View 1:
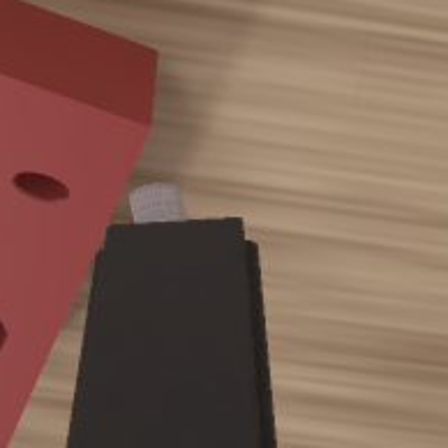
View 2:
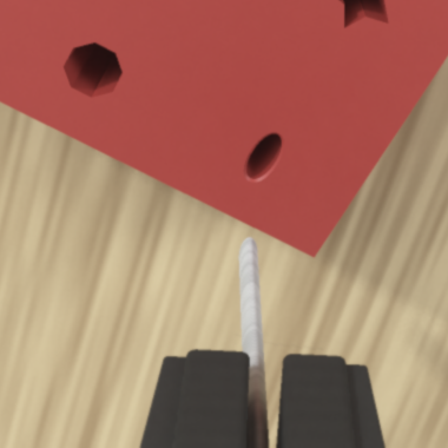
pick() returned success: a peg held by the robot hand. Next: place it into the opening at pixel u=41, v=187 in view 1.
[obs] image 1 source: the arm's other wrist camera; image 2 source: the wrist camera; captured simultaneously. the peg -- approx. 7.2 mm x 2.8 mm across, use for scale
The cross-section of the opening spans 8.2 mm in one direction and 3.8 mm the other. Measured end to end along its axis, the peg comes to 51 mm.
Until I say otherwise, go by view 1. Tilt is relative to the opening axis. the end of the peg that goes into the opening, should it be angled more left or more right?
right
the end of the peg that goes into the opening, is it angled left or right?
left
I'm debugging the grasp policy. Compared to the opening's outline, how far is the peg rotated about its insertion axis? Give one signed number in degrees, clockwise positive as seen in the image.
-26.0°
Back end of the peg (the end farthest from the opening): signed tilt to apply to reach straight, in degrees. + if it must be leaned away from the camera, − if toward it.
6.6°
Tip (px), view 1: [154, 192]
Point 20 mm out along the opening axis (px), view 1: [16, 284]
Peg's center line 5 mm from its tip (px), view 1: [159, 211]
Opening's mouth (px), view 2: [263, 157]
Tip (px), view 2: [248, 255]
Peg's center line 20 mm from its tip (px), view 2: [253, 361]
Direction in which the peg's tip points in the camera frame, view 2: [-0.08, -0.47, 0.88]
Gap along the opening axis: 0.8 mm
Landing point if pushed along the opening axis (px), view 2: [248, 252]
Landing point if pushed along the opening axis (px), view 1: [154, 189]
